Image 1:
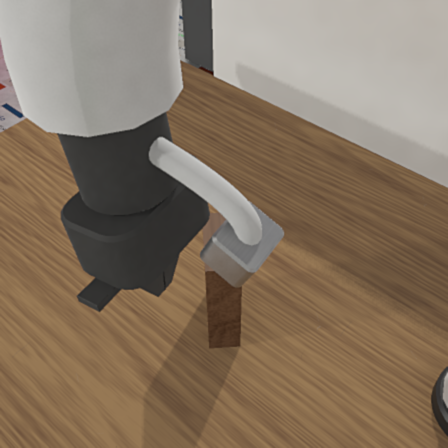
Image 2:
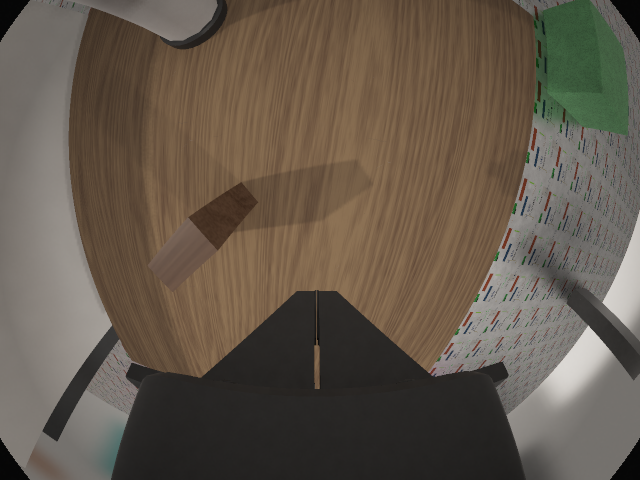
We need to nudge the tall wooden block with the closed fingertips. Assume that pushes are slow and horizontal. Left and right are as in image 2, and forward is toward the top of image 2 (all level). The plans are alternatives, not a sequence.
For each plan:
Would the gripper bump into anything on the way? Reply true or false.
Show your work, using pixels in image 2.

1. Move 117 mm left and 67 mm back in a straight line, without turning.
Path of the gripper's tip: (316, 294) to (148, 360)
Height above the table: 195 mm to 195 mm
Nothing is in the way.
Answer: false

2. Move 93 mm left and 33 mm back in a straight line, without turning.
Path of the gripper's tip: (316, 294) to (152, 331)
Height above the table: 195 mm to 195 mm
Nothing is in the way.
Answer: false

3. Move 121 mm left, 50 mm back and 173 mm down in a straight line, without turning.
Path of the gripper's tip: (316, 294) to (217, 236)
Height above the table: 195 mm to 22 mm
After 112 mm, a finger hits the tall wooden block at (206, 260).
Answer: true

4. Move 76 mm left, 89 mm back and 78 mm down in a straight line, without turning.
Path of the gripper's tip: (316, 294) to (234, 317)
Height above the table: 195 mm to 117 mm
Nothing is in the way.
Answer: false
